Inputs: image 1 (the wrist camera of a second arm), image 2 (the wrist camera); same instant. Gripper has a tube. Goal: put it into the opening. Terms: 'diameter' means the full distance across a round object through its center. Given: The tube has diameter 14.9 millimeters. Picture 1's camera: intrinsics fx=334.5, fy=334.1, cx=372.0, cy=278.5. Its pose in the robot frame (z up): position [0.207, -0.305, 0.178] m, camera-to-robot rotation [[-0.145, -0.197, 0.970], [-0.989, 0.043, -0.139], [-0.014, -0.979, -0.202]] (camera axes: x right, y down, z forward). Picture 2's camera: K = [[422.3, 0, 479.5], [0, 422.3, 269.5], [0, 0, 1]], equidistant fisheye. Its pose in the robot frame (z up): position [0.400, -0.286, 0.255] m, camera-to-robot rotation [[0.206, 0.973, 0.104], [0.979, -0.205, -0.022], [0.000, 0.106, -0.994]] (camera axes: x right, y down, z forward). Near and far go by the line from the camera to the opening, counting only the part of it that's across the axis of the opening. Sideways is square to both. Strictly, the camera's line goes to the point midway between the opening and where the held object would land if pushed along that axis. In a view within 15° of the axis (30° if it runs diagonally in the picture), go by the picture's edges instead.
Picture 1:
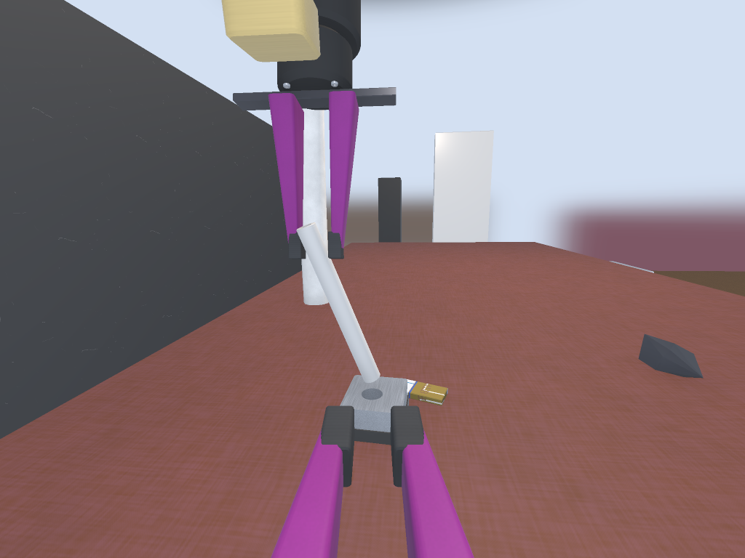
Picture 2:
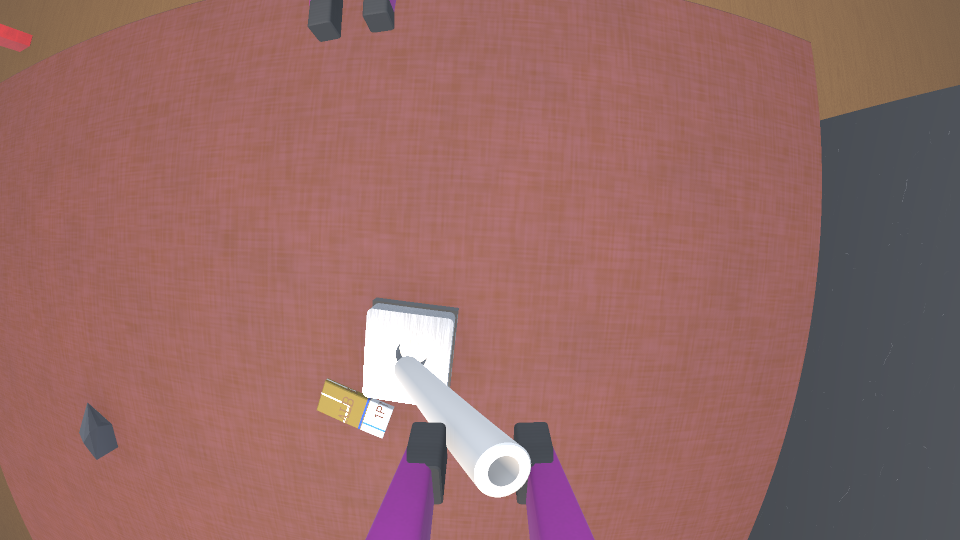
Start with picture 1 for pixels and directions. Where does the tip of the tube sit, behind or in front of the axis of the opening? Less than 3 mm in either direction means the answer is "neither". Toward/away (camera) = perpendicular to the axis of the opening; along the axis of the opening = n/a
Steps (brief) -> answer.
Picture 1: tip at (371, 377), opening at (371, 393)
Picture 2: tip at (407, 369), opening at (411, 355)
Let g be the gap along the axis, d the offset away from picture 1's camera, and s the offset to the right in picture 1
s ≈ 0.2 mm
In picture 1 it looks 13.7 mm out along the axis: 0.86 g + 0.51 d = 13.7
In picture 2 it looks 7.9 mm out along the axis: 0.34 g + 0.79 d + 0.5 s = 7.9
Solving: g = 13.5 mm, d = 4.1 mm
=> Behind
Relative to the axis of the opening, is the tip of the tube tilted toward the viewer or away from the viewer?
Away
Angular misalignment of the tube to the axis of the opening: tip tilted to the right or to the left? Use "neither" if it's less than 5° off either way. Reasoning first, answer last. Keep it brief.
Tip at (371, 377)
50 mm back along its center line: (350, 328)
If it were straight, that would be at (371, 321)
The difference has a component of 20.5 px to the left
At about 1.22 px/mm, that's 20.5 / 1.22 = 16.8 mm
Its back end leans asin(16.8 / 50) = 20° that way, so its tip points to the right
=> Right
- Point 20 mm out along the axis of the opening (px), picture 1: (371, 372)
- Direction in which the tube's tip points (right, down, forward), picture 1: [0.35, 0.89, 0.31]
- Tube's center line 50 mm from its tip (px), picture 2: (426, 390)
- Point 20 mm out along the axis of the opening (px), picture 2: (405, 366)
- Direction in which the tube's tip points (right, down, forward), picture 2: [-0.33, 0.04, 0.94]
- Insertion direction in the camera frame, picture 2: [0.00, -0.11, 0.99]
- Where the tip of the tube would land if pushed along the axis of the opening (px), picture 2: (411, 361)
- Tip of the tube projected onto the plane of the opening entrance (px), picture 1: (372, 391)
